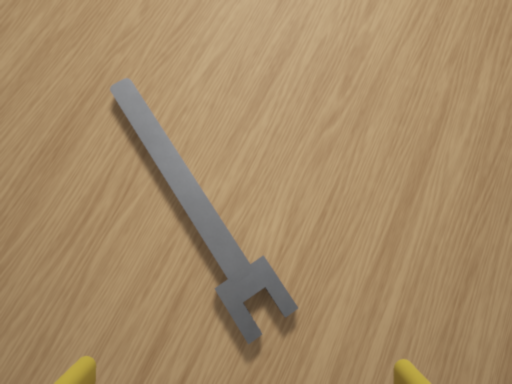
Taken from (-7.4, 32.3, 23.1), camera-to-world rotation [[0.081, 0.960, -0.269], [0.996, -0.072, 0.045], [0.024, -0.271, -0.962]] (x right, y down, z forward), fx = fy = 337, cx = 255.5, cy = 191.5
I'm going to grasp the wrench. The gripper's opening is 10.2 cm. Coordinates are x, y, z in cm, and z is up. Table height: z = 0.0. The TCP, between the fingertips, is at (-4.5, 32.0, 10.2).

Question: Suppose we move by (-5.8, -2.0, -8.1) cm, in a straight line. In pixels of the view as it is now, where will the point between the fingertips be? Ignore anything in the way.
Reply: (208, 240)

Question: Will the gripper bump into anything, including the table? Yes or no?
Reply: No
